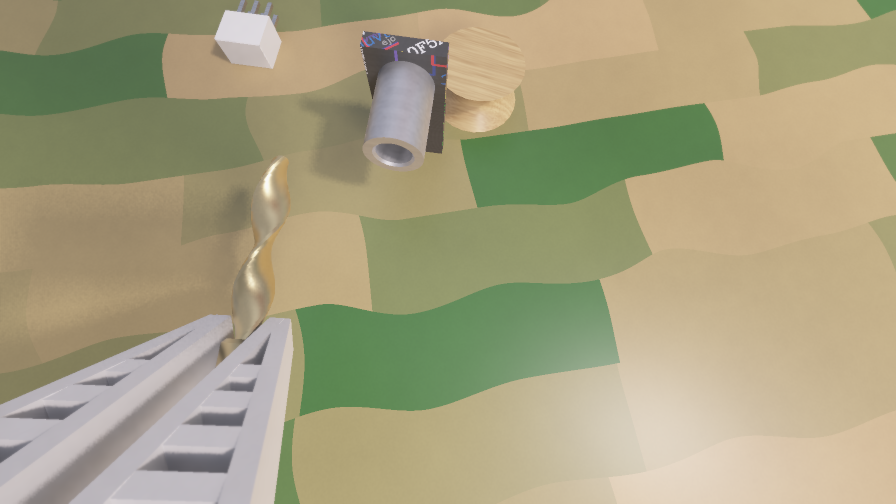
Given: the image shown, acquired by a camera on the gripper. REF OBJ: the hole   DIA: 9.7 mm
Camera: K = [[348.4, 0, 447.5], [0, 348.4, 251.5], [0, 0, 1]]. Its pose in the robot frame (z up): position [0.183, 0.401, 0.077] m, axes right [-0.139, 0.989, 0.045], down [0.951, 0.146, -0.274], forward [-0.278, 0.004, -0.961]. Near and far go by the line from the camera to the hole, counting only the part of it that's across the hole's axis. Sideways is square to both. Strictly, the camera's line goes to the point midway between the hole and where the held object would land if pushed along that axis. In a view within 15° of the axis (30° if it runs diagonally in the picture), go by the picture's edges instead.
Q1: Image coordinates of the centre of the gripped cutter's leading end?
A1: (280, 162)
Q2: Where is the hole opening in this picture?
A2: (393, 155)
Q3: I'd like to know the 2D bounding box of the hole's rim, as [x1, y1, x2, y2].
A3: [374, 144, 411, 165]
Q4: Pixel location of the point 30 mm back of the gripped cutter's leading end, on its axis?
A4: (253, 294)
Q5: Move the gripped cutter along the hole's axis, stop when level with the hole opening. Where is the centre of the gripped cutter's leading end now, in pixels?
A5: (291, 122)
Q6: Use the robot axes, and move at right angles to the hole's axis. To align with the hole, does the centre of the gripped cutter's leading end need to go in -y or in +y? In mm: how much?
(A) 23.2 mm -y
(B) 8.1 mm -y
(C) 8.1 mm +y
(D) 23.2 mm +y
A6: D
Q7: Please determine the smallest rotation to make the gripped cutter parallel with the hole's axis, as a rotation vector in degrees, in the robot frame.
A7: [0, 0, -4]
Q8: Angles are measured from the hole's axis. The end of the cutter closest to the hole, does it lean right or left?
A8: It leans left.
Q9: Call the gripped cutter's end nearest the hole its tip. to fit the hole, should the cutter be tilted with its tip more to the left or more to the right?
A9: right
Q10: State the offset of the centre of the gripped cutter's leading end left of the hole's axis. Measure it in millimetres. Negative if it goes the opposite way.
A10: 24.9
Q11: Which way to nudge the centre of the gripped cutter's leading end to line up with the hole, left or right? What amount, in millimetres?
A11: Right, 24.9 mm
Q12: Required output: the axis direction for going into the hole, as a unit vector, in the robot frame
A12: [-1.00, -0.02, 0.00]
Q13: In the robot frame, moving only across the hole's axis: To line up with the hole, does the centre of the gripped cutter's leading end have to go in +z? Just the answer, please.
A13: No
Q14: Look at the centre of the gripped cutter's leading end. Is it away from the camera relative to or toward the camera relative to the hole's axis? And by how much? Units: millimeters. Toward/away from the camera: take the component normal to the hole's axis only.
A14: Toward, 0.6 mm
